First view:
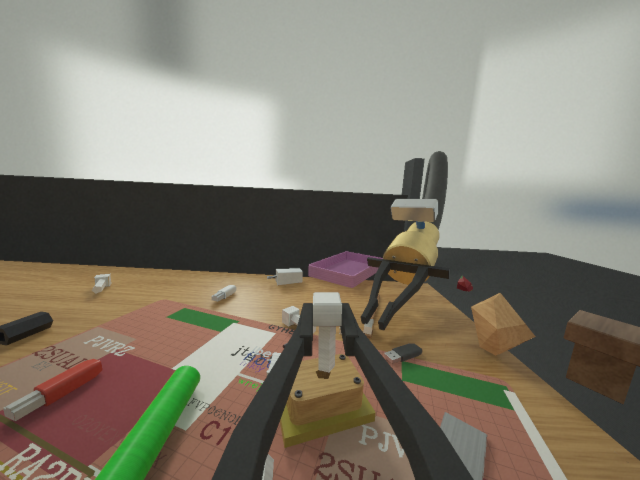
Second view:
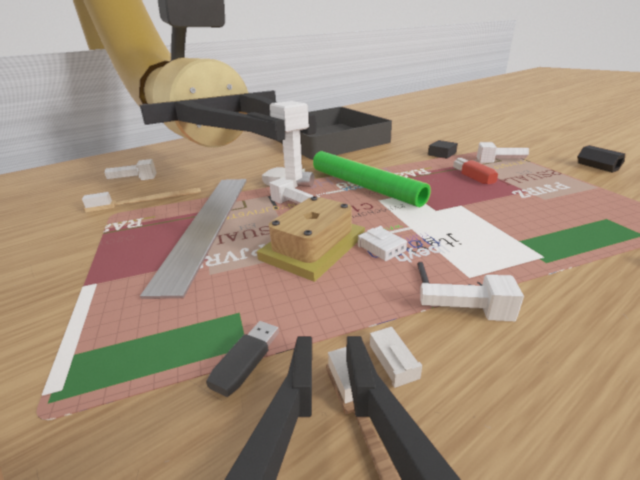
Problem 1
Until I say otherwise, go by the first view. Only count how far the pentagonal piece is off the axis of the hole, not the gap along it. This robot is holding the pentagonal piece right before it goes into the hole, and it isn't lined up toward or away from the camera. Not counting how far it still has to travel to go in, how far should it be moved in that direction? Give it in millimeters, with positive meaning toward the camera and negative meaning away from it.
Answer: -19.8 mm
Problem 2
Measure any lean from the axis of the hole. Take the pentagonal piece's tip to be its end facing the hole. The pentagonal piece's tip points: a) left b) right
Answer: b
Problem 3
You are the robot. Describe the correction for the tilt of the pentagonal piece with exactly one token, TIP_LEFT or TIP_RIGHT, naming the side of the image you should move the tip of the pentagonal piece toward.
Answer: TIP_LEFT
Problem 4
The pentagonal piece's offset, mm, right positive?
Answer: 1.5 mm
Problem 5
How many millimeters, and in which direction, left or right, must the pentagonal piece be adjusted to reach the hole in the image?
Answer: 1.5 mm, left
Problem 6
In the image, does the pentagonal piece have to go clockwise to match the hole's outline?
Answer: No.
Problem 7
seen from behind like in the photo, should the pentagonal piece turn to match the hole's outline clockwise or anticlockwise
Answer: anticlockwise
